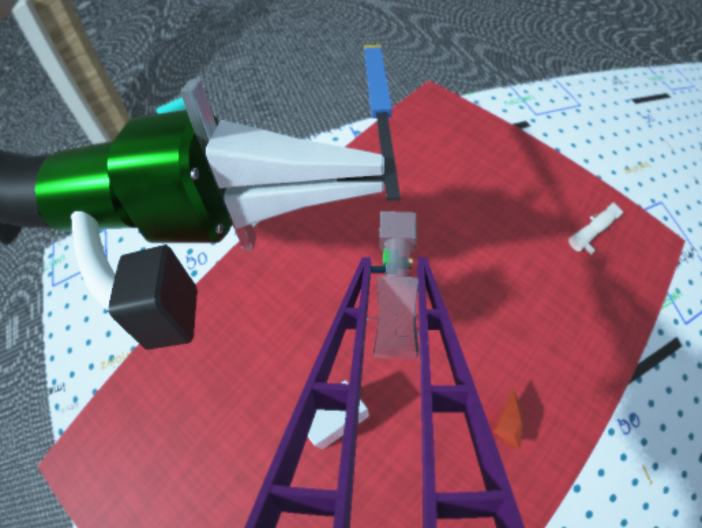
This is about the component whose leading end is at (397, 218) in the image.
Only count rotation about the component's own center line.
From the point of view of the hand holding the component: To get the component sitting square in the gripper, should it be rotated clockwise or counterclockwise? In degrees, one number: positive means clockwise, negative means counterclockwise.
-3

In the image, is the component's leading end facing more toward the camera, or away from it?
Away

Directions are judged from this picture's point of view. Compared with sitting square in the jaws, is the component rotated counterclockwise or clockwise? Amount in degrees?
3° clockwise
